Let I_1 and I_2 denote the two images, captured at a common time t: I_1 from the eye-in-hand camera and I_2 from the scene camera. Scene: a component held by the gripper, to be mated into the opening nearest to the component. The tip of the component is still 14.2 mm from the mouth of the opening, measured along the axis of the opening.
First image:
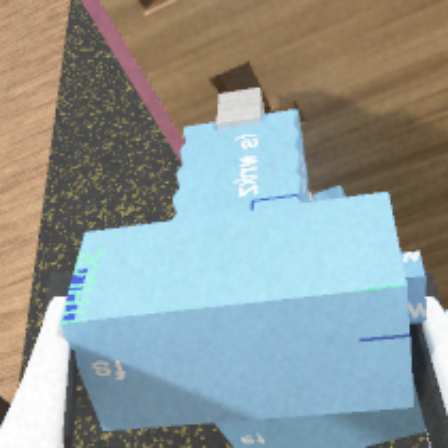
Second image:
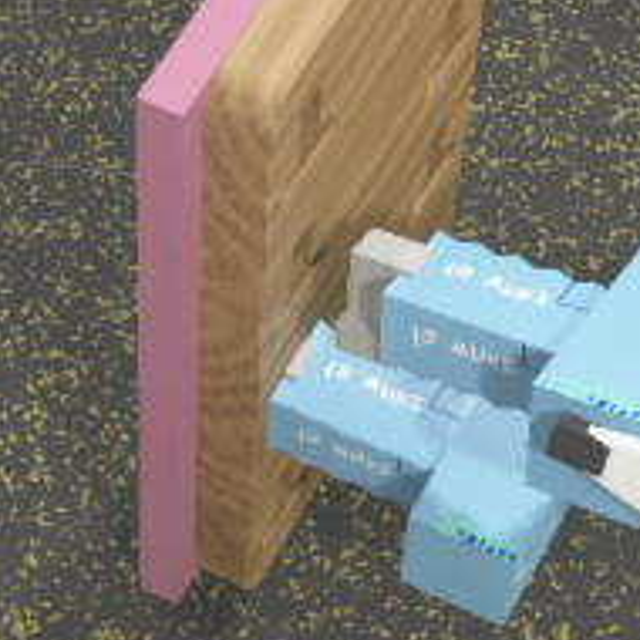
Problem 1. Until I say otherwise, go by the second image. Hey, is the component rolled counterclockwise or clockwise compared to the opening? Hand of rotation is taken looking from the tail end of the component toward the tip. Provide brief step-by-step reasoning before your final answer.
Across its tip, its midline runs from [358, 318] to [360, 240]
Matched to the opening, that would run from [363, 311] to [354, 247]
So it's rolled about 13° clockwise
Final answer: clockwise

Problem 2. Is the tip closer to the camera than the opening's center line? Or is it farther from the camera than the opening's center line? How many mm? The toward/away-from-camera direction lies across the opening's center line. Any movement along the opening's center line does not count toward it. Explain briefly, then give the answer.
The second image: tip at [359, 280], opening at [302, 264]
The first image: tip at [247, 130], opening at [247, 106]
Let g be the gap along the axis, d the offset away from the second image's camera, and s the offset downward in the second image
s ≈ -1.9 mm
In the second image it looks 13.1 mm out along the axis: 0.97 g + 0.24 d = 13.1
In the first image it looks -0.8 mm across the axis (right is positive): 0.77 d - 0.64 s = -0.8
Solving: g = 14.2 mm, d = -2.6 mm
Final answer: closer, 2.6 mm

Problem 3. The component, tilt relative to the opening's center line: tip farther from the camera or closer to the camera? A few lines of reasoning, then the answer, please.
If it were straight, the component would be seen about 77° from end-on
It's seen about 68° from end-on
Its tail end leans 77 - 68 = 9° closer to the camera, so its tip points farther from the camera
Final answer: farther
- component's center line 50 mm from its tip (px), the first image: [243, 251]
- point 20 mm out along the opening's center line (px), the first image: [253, 153]
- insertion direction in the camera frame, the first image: [0.00, -0.74, 0.67]
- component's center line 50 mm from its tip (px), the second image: [561, 351]
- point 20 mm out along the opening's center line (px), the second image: [381, 298]
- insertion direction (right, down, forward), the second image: [-0.88, -0.41, 0.25]
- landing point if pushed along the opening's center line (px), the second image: [302, 255]
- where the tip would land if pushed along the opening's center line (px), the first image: [243, 96]

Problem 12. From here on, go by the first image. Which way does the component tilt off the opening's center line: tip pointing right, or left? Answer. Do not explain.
right

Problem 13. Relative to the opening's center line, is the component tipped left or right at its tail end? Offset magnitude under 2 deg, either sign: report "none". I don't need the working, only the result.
left
